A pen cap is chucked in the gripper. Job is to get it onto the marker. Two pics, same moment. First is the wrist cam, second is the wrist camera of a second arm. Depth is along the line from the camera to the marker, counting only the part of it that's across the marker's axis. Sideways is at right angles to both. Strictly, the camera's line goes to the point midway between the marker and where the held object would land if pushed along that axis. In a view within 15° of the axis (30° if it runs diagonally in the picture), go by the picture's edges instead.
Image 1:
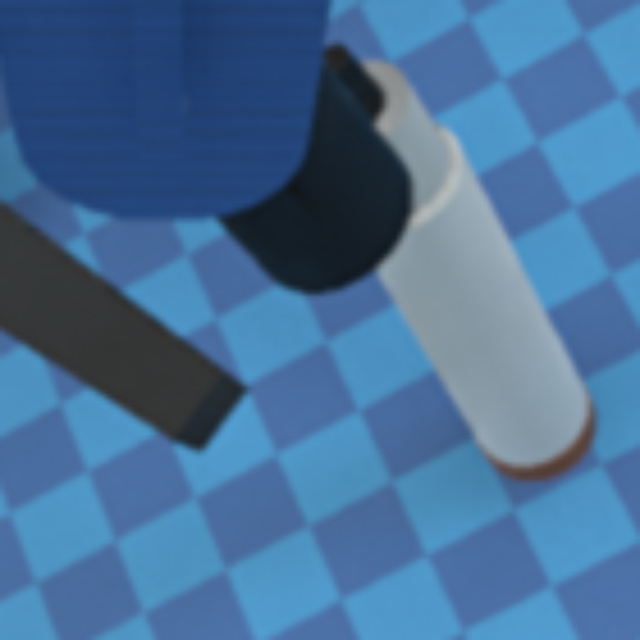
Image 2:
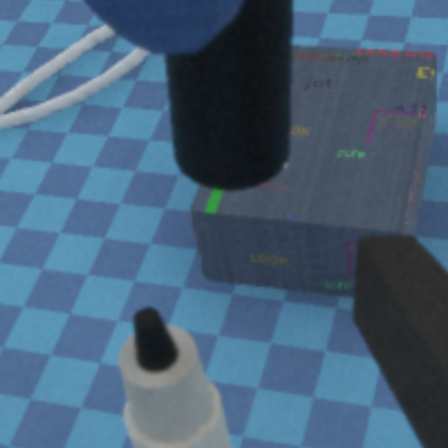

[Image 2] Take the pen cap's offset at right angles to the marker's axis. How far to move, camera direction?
16.5 mm toward the camera.

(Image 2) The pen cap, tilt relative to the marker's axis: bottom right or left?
Left

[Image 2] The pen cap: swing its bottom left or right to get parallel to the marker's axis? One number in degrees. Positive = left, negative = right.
-5

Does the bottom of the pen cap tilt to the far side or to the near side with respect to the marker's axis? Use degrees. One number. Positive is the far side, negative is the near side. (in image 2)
+4

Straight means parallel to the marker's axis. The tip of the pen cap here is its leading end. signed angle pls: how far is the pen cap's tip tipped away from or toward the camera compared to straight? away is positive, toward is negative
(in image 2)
+4°

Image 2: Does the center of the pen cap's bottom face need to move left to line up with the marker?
Yes
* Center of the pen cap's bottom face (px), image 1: (335,218)
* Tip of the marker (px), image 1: (332,58)
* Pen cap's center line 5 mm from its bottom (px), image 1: (307,186)
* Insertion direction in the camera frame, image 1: [0.37, 0.37, 0.85]
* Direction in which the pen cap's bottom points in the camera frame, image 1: [0.47, 0.35, 0.81]
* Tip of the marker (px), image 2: (146,317)
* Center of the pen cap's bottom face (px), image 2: (231,149)
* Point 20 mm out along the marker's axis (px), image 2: (111,192)
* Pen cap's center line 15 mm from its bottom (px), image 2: (228,52)
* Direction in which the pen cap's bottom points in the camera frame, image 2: [0.06, 0.65, 0.75]
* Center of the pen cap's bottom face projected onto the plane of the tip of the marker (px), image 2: (238,192)
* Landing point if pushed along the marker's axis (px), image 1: (364,266)

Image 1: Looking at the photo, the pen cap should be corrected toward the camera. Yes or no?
No

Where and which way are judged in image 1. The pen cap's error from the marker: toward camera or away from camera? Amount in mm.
Toward camera, 20.6 mm.
